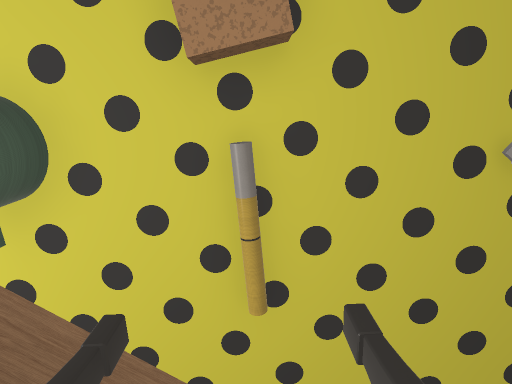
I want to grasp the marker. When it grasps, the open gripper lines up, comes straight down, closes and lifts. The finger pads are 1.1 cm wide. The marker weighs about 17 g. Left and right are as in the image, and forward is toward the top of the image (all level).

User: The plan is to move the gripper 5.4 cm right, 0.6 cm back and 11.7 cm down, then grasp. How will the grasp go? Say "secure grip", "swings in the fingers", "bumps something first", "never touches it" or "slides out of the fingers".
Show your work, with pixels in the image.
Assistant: Open fingertips: (256, 232) and (367, 227)
Their height above the table: 0.6 cm
Way in: a finger hits the marker at (249, 229).
Answer: bumps something first
